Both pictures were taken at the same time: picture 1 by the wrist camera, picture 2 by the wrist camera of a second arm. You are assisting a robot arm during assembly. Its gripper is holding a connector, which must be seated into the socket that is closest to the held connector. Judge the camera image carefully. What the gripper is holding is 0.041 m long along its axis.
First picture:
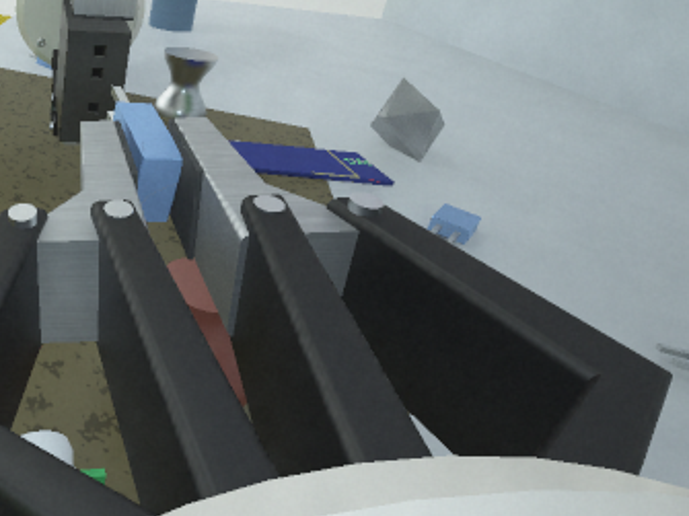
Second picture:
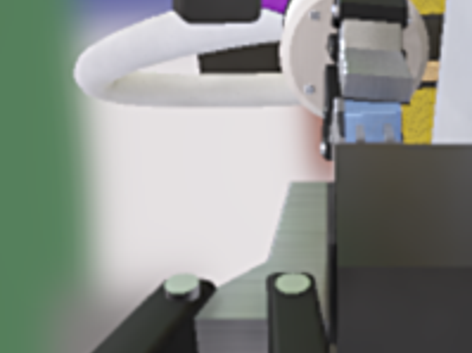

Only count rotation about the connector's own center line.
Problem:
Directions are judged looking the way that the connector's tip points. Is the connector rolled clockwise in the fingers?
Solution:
Yes

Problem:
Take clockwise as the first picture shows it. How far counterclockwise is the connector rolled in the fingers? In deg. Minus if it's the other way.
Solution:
-8

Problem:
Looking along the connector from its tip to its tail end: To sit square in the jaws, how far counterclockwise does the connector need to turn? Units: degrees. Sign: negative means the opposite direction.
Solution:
-8
